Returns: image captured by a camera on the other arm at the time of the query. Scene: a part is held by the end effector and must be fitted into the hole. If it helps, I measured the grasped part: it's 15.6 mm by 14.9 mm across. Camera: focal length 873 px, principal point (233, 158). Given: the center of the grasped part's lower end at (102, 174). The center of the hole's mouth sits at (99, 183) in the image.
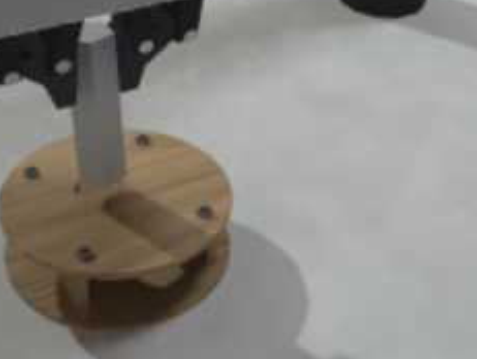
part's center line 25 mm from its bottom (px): (95, 110)
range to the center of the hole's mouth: 30.3 cm
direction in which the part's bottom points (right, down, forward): [0.00, 0.84, 0.55]
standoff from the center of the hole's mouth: 7.0 mm
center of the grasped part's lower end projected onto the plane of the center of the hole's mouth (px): (103, 191)

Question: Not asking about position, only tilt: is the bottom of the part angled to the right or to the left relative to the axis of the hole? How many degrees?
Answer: 2 degrees right

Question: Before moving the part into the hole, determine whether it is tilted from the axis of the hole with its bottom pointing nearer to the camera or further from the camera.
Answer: nearer

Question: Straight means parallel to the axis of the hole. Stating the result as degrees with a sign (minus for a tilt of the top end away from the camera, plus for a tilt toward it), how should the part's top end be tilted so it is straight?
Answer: +3°

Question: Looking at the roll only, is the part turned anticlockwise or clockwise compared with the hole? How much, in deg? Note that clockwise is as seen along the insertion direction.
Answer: 0 degrees

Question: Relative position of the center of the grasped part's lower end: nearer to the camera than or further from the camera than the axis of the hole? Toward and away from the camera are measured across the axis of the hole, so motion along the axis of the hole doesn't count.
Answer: nearer

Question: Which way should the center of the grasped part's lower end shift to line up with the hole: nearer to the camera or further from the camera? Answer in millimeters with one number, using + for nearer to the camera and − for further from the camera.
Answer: -4.2
